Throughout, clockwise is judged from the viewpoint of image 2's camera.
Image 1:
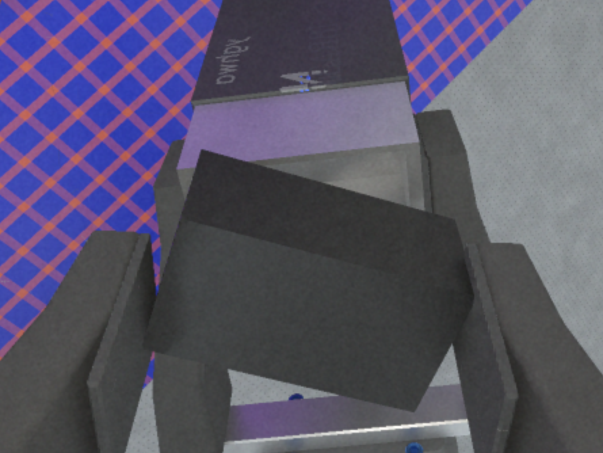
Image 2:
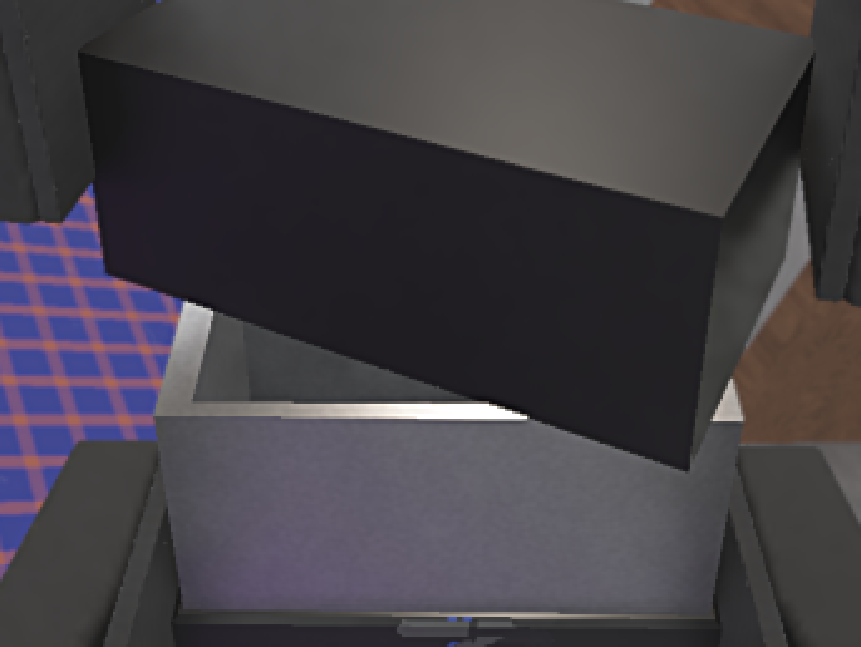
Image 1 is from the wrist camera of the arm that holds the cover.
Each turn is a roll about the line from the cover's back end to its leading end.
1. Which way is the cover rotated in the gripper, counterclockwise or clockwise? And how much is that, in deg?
Clockwise, 16°
